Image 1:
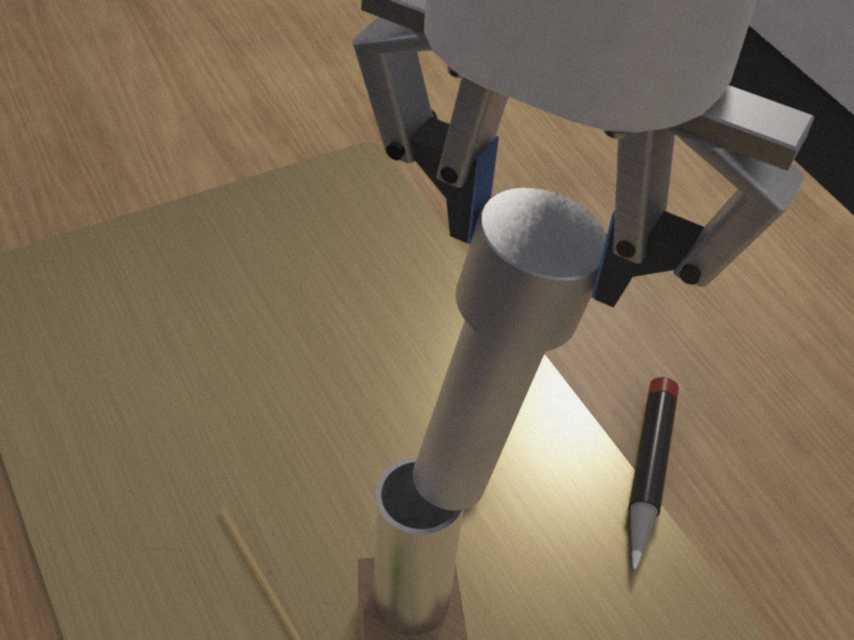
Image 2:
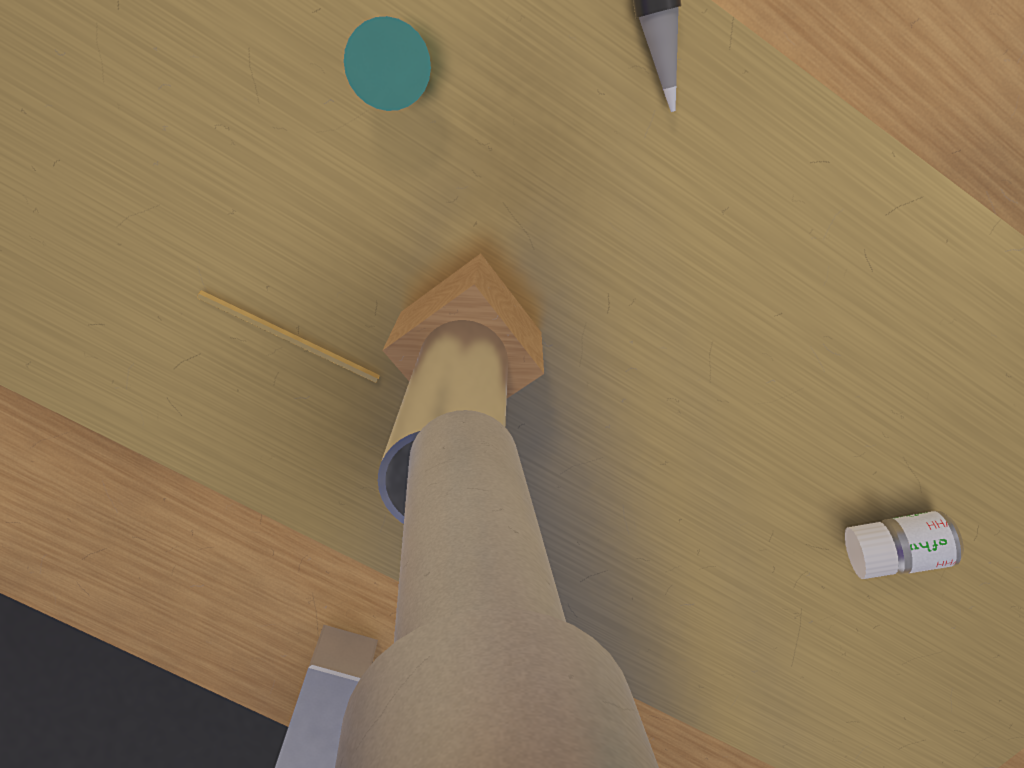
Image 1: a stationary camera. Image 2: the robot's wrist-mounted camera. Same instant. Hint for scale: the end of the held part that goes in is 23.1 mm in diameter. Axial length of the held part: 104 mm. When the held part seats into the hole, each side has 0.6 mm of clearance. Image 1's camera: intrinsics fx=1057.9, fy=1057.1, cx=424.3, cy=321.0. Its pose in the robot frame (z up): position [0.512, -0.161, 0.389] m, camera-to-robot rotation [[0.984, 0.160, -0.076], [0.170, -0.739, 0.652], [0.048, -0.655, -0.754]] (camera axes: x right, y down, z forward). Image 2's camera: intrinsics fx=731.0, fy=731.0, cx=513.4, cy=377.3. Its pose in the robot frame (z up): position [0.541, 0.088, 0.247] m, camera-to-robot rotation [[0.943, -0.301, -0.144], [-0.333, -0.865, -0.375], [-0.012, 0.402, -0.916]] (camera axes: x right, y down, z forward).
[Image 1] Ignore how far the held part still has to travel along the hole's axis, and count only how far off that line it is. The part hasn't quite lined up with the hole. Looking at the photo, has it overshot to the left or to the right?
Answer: It has overshot to the right.

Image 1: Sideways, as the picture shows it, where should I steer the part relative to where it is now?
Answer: Further left

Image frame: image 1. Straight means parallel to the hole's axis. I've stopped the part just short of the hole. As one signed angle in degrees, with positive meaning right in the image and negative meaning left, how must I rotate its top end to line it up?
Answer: -9°

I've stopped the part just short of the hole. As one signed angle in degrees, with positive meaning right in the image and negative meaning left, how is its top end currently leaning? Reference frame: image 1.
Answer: 9°

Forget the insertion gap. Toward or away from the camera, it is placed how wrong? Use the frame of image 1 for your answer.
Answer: Too far away from the camera

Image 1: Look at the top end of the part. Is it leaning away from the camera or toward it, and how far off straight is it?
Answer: Away from the camera, 4 degrees

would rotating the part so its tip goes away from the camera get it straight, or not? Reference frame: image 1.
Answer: yes
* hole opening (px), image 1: [420, 494]
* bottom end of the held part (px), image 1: [449, 478]
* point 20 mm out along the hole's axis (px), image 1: [423, 458]
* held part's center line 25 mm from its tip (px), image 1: [468, 429]
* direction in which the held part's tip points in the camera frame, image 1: [-0.21, 0.68, 0.70]
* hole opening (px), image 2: [440, 484]
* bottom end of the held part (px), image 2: [463, 461]
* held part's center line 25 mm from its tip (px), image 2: [469, 515]
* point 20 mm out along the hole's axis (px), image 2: [429, 538]
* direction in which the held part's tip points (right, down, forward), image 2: [-0.10, -0.28, 0.95]
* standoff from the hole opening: 0.0033 m
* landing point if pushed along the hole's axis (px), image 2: [465, 453]
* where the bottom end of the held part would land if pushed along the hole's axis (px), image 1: [448, 484]
